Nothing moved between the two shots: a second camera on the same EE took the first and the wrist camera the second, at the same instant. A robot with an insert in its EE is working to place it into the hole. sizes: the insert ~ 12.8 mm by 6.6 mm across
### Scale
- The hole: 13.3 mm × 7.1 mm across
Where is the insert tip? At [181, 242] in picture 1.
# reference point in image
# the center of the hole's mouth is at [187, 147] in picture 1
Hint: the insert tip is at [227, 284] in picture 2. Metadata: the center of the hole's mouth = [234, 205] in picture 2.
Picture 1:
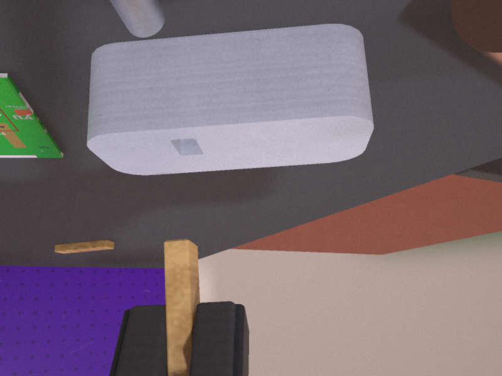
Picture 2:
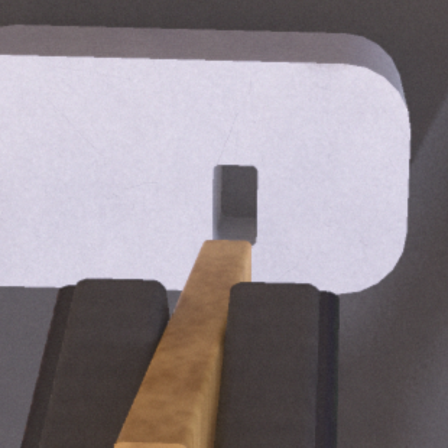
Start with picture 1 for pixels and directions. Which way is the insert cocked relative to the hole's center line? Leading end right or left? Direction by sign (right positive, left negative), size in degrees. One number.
-2
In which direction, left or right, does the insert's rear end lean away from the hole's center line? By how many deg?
Right, 2 degrees
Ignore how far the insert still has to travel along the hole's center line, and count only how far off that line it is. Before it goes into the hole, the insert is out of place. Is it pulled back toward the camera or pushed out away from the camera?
Pulled back
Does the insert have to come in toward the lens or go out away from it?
out
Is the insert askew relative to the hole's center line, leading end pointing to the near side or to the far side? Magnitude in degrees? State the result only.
0 degrees
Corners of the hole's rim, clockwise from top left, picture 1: [169, 139], [195, 138], [203, 154], [180, 155]
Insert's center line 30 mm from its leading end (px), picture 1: [185, 360]
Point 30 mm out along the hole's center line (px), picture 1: [188, 251]
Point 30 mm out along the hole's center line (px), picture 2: [213, 280]
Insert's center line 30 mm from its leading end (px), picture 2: [190, 391]
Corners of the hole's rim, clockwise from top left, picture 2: [212, 164], [257, 165], [256, 246], [212, 245]
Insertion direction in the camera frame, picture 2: [-0.01, -0.16, 0.99]
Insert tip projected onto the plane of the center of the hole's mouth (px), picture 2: [244, 215]
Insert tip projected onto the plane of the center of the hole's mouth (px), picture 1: [180, 145]
